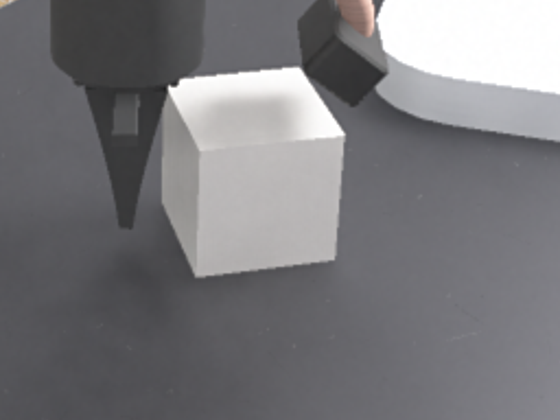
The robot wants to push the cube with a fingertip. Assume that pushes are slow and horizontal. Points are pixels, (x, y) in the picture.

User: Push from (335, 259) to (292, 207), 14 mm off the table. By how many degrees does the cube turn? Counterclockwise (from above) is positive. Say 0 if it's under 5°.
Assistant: 24
